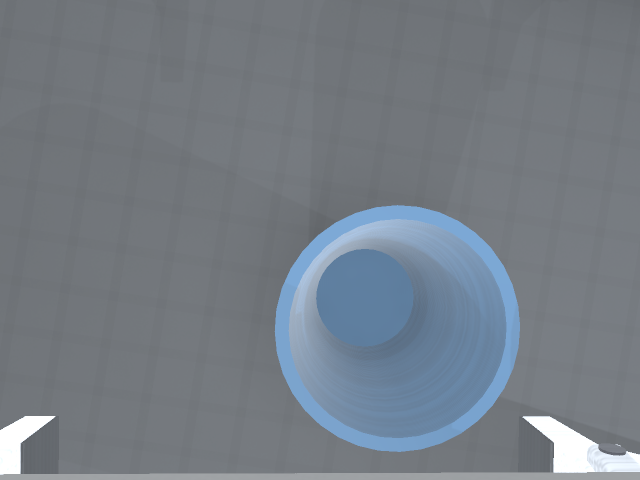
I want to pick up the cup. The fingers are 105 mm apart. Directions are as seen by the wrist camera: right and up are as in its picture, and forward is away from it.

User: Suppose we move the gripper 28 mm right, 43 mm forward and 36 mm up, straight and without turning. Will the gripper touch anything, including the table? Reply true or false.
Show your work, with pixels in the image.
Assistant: Path of the gripper's tip: [292, 450] to [389, 279]
Height above the table: 85 mm to 42 mm
Nothing is in the way.
Answer: false

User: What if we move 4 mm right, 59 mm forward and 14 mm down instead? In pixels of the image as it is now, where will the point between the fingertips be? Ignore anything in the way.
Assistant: [312, 423]

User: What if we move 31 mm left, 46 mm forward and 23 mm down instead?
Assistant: [200, 468]
